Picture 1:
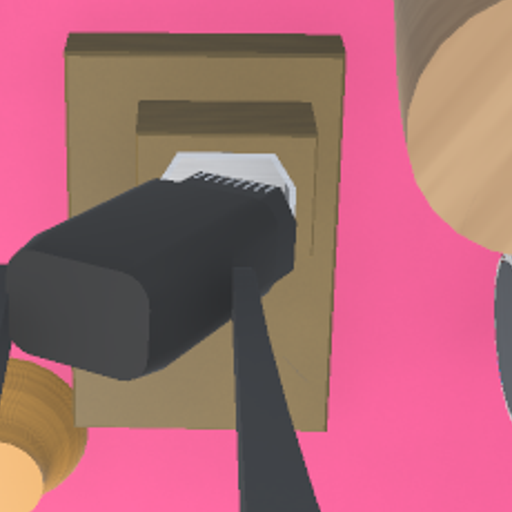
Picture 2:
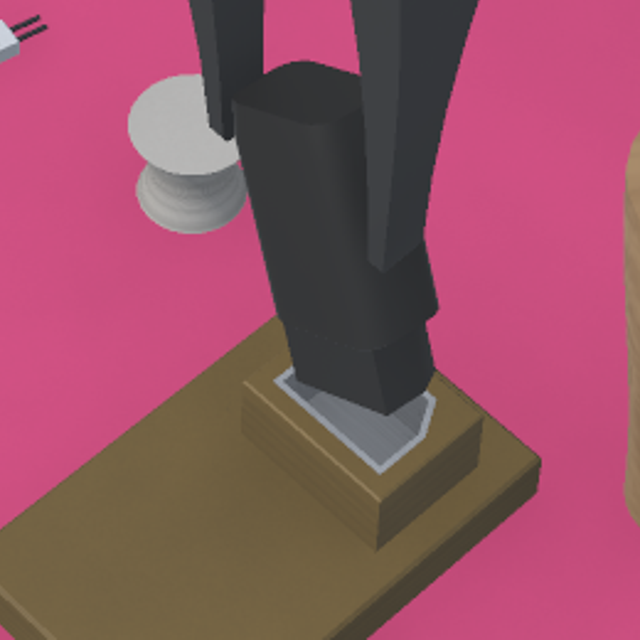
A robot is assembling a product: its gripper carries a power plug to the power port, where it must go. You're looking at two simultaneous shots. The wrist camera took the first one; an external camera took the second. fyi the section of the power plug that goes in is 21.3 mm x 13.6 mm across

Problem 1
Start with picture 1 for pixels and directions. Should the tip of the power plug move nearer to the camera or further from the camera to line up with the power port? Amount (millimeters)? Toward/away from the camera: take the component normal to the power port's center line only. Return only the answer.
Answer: 0 mm
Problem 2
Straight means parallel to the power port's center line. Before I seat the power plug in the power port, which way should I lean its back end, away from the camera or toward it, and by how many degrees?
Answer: Away from the camera, by 11 degrees.
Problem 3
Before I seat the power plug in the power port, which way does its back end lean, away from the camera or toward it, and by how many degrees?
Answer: Toward the camera, by 11 degrees.
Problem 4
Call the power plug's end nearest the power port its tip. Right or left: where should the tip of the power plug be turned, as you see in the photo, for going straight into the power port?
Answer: left
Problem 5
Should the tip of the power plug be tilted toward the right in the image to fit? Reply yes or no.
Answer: no
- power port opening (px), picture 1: (225, 196)
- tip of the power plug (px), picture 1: (238, 217)
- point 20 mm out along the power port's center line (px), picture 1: (228, 251)
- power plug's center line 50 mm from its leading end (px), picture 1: (79, 312)
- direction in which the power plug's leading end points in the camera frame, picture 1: [0.50, -0.17, 0.85]
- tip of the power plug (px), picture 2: (373, 379)
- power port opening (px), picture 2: (363, 397)
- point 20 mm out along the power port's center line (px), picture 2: (368, 325)
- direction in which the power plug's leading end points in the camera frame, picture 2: [0.17, 0.89, 0.42]
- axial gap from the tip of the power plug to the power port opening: 8 mm
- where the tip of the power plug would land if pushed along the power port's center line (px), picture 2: (371, 406)
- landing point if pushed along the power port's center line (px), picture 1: (237, 197)
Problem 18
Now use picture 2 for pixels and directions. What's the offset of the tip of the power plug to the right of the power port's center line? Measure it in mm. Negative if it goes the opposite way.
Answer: 1
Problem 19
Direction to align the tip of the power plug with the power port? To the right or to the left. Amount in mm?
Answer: left, 1 mm
